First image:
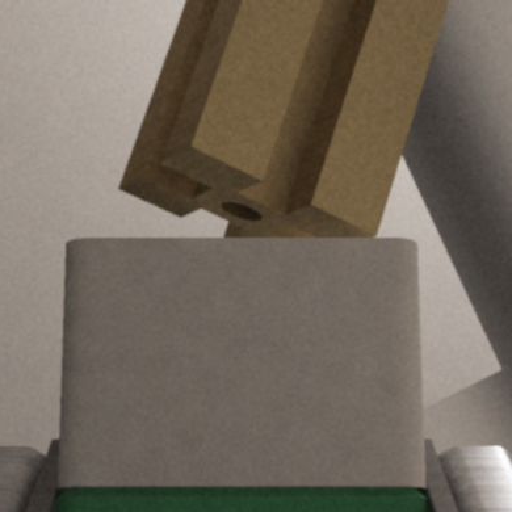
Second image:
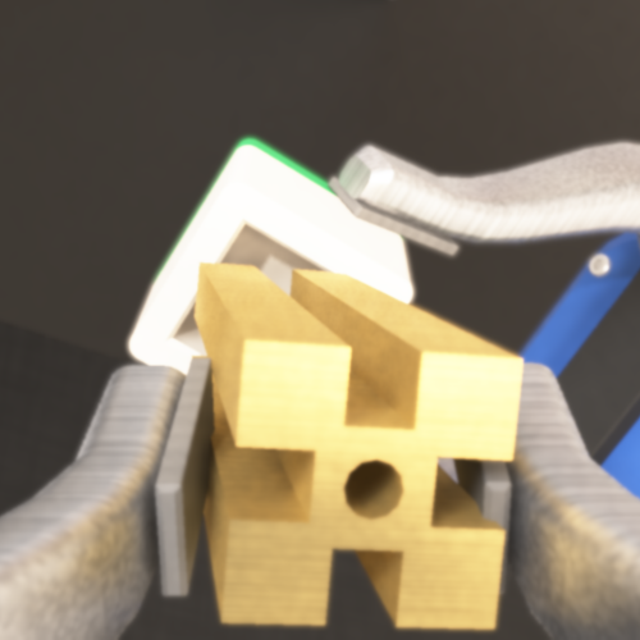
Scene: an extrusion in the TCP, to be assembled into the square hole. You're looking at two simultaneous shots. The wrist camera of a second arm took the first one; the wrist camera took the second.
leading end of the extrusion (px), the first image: (241, 211)
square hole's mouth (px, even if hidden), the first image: (241, 284)
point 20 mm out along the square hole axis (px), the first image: (241, 93)
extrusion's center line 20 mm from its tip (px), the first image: (300, 34)
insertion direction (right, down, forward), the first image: [0.00, 0.98, -0.21]
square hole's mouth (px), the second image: (269, 319)
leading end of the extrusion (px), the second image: (266, 340)
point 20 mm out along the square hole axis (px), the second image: (261, 380)
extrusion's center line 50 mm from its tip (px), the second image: (320, 415)
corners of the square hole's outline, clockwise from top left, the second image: (244, 224), (369, 298), (293, 408), (171, 340)
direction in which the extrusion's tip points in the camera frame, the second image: [-0.17, -0.09, 0.98]
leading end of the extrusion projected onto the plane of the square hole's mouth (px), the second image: (269, 319)
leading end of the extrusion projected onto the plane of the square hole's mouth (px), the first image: (241, 284)
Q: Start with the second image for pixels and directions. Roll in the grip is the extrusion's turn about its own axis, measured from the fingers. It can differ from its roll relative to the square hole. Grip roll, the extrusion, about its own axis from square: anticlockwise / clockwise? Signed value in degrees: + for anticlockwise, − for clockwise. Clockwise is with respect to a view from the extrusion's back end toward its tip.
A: -5
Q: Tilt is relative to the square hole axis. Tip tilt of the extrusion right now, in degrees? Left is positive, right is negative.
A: +7°
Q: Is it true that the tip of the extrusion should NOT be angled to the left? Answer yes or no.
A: yes
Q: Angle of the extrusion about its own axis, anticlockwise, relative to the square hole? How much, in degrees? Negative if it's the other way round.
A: 26
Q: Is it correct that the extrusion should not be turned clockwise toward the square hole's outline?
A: No
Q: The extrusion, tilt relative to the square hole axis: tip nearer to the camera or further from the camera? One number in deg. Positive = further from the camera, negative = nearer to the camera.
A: 16
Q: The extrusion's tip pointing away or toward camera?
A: away
